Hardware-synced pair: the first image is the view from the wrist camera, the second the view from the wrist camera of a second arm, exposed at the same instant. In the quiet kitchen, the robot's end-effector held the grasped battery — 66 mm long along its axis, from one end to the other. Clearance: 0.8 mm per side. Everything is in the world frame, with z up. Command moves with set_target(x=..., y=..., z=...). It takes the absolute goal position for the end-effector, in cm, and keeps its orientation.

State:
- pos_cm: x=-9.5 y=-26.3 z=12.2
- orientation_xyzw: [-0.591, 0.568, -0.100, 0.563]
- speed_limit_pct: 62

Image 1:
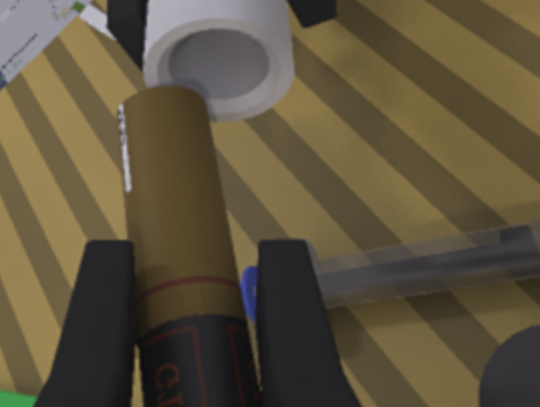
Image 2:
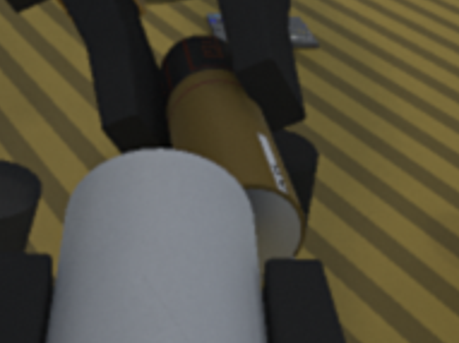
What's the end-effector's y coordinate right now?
-26.3
